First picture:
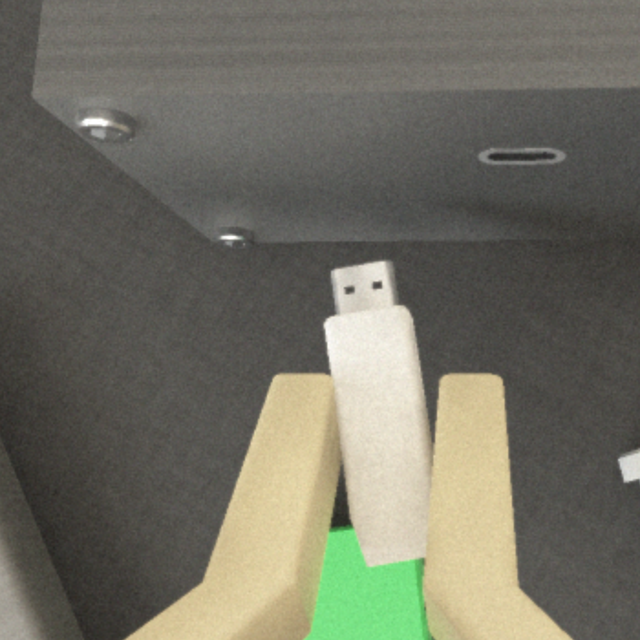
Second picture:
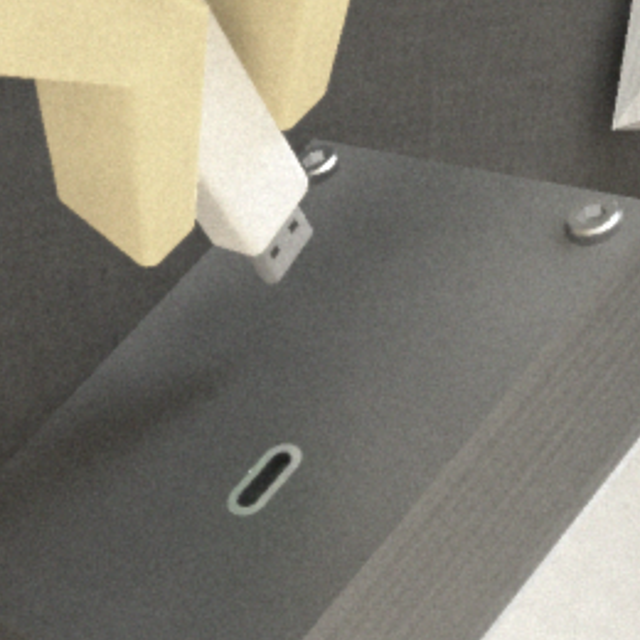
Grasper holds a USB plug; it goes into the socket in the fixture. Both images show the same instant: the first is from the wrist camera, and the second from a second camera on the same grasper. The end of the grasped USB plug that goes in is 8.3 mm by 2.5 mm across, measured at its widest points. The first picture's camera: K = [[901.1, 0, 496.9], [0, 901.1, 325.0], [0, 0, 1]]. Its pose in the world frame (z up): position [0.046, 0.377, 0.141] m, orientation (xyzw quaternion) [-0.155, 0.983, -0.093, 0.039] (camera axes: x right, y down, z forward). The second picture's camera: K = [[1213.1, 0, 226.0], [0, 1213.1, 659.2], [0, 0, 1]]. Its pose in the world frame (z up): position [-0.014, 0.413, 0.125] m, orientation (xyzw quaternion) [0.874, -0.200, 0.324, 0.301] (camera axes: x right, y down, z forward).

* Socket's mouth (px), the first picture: x=521, y=156
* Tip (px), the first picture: x=361, y=266
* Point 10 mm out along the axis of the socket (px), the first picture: x=521, y=234
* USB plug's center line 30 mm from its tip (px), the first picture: x=394, y=493
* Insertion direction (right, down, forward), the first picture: [0.00, -0.98, 0.19]
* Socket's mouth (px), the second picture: x=264, y=479
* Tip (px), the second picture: x=288, y=256
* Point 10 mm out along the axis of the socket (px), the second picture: x=232, y=418
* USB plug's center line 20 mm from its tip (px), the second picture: x=205, y=125
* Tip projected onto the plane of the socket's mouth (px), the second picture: x=319, y=329
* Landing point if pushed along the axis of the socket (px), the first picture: x=364, y=185
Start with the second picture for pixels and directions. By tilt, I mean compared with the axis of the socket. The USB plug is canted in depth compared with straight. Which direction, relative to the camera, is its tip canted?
Away from the camera
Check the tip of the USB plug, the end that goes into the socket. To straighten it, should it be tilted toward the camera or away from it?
Toward the camera
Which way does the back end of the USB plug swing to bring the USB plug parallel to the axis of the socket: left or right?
Right
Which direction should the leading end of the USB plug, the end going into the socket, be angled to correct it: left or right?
left
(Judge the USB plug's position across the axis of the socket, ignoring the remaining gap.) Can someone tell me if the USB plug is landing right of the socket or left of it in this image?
It's landing right of it.
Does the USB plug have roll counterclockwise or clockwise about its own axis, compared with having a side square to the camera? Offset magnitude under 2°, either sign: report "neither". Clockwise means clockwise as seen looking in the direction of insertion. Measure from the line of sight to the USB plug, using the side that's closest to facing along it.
Counterclockwise
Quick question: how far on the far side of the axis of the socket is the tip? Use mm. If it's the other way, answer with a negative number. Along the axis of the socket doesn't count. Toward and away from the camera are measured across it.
19.5
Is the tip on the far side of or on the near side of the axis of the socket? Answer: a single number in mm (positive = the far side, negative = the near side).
19.5
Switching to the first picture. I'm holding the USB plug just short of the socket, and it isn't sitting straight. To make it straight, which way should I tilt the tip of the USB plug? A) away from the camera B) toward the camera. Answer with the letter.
B
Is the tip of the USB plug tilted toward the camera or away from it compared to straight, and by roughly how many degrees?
Away from the camera, 1.8°
